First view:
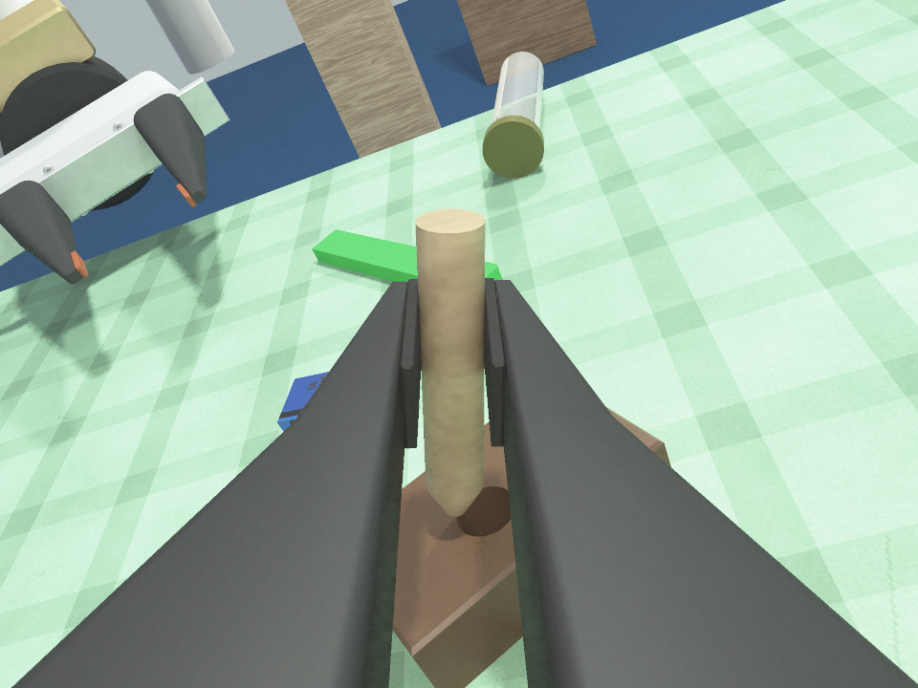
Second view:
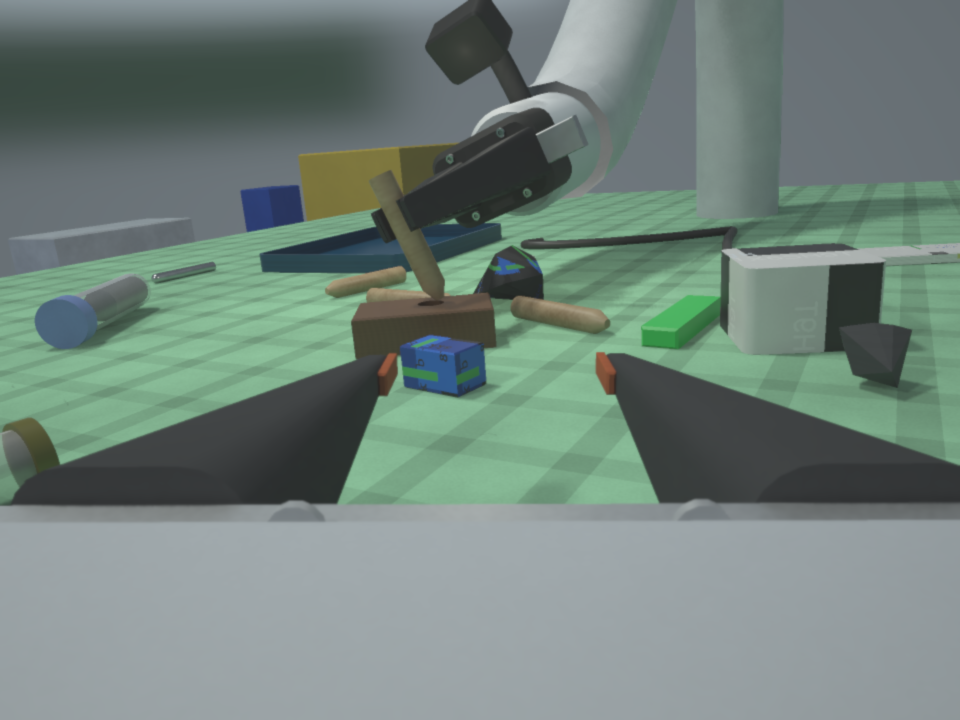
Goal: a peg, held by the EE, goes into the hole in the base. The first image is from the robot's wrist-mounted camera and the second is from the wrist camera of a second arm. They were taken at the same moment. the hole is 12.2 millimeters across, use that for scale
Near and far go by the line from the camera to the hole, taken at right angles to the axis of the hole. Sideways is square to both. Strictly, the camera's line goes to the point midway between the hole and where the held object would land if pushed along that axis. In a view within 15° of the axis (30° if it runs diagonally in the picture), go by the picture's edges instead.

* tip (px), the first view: (455, 509)
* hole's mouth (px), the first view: (485, 510)
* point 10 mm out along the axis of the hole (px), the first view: (468, 477)
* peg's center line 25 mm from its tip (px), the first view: (453, 401)
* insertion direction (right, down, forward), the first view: [0.35, 0.74, 0.57]
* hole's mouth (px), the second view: (430, 303)
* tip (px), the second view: (440, 298)
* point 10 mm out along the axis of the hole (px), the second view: (428, 281)
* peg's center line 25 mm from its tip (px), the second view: (415, 247)
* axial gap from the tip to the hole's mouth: 2.4 mm
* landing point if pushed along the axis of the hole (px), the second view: (440, 303)
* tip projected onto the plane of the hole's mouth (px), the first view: (459, 517)
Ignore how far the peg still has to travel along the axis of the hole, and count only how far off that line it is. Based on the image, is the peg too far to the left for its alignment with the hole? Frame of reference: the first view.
Yes
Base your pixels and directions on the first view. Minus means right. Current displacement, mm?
5.1 mm
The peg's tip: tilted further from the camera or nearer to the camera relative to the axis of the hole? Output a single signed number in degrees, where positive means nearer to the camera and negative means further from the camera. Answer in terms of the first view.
1
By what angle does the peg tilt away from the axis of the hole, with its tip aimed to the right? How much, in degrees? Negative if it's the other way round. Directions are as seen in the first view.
-21
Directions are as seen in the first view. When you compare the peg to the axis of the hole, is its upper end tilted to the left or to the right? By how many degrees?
21 degrees right
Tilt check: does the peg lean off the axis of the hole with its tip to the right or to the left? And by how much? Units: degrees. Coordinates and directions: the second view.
21 degrees right
